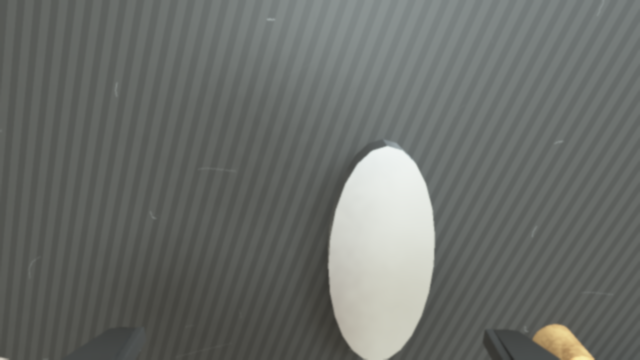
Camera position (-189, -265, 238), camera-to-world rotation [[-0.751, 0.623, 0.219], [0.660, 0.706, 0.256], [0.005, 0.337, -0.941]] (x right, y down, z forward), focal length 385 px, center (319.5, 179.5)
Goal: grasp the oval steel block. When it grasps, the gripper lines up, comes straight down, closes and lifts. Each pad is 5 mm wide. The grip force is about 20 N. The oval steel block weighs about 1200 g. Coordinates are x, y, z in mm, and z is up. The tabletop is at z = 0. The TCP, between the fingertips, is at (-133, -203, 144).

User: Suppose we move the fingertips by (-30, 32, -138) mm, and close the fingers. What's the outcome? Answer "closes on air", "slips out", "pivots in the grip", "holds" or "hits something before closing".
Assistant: pivots in the grip

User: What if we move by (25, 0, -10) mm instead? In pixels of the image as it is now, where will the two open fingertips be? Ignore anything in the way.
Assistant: (110, 351) and (408, 352)

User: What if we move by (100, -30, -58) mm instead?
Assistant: (13, 321) and (226, 323)
